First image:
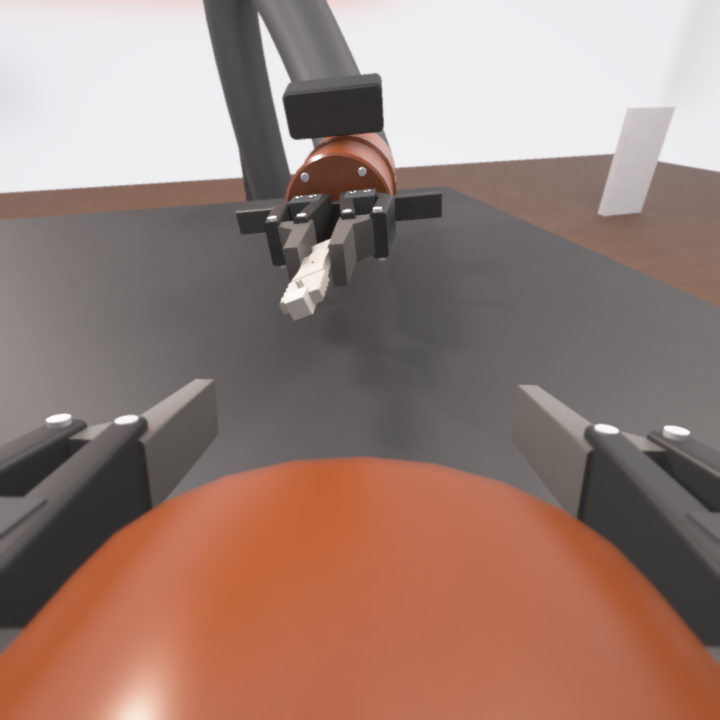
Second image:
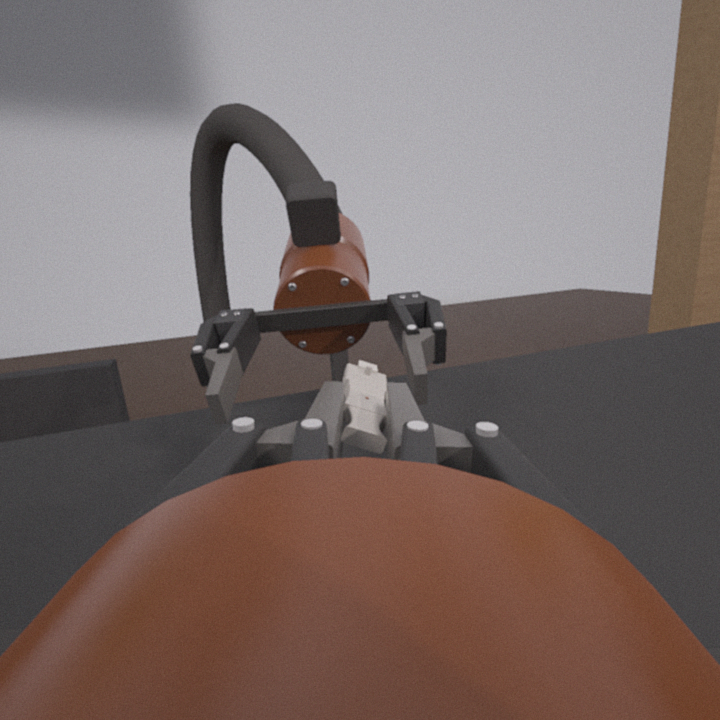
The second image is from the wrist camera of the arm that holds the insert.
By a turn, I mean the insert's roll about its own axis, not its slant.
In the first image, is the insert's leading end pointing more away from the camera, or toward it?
Toward
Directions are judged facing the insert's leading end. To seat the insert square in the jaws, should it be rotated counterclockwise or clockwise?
Clockwise
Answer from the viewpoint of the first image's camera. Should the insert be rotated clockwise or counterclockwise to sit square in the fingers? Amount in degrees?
Clockwise, 17 degrees
